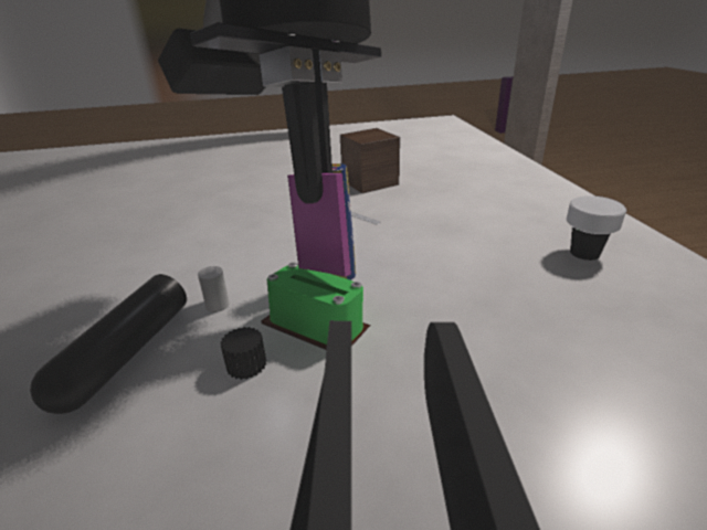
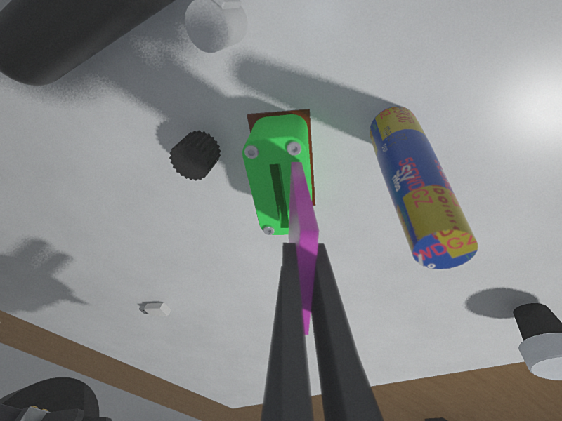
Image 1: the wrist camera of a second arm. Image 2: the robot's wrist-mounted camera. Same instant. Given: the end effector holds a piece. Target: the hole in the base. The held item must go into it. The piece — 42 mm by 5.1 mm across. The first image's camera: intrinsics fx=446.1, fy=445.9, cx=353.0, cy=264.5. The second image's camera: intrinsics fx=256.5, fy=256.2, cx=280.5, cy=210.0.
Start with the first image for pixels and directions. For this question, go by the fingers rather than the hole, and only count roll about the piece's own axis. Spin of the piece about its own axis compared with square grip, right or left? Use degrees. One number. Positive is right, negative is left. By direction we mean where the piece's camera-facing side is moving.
0

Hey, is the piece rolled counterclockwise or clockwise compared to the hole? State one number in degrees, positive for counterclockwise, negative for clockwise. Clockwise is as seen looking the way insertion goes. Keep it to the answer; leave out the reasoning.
-8

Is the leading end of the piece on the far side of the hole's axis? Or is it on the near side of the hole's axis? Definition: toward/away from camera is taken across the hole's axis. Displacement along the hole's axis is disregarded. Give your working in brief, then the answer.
The first image: leading end at [323, 271], hole at [318, 284]
The second image: leading end at [294, 201], hole at [280, 198]
Let g be the gap along the axis, d the offset away from the first image's camera, and s the offset to the right in the first image
s ≈ 3.4 mm
In the first image it looks 8.3 mm out along the axis: 0.87 g + 0.49 d = 8.3
In the second image it looks 0.1 mm out along the axis: 0.59 g - 0.63 d + 0.5 s = 0.1
Solving: g = 5.3 mm, d = 7.5 mm
Final answer: Far side

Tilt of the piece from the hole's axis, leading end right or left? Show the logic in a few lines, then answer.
Leading end at [323, 271]
30 mm back along its center line: [318, 225]
If it were straight, that would be at [322, 228]
The difference has a component of 3.5 px left
At about 1.62 px/mm, that's 3.5 / 1.62 = 2.2 mm
Its rear end leans asin(2.2 / 30) = 4° that way, so its leading end points right
Final answer: Right

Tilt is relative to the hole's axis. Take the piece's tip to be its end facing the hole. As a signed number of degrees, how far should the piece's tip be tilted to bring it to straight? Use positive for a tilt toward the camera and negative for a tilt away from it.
-12°

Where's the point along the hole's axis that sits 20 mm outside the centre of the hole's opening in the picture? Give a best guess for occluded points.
[317, 256]

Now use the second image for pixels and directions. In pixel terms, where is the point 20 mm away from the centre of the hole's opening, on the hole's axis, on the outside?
[276, 223]

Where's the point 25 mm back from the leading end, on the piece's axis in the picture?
[297, 226]

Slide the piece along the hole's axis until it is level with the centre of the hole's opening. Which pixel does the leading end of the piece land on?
[295, 195]

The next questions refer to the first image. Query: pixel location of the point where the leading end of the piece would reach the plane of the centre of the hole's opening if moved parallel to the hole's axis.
[323, 278]
